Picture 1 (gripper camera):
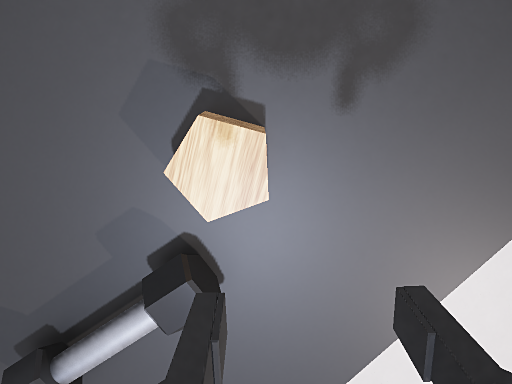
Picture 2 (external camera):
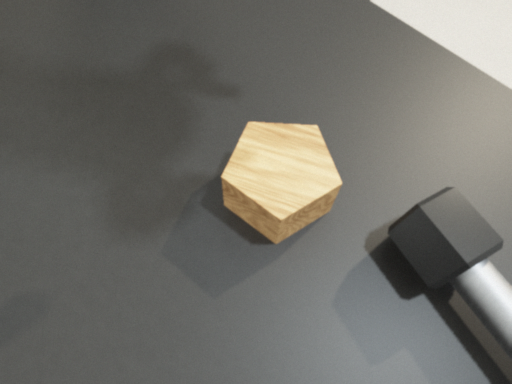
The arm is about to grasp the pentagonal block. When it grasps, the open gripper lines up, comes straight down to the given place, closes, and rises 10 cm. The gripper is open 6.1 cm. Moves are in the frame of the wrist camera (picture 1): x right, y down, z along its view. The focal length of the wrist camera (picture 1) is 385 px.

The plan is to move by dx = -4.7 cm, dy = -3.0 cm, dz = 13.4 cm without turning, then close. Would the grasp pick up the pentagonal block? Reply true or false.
false

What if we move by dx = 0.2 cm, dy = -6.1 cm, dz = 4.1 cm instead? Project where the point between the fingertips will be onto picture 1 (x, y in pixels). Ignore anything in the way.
(301, 153)
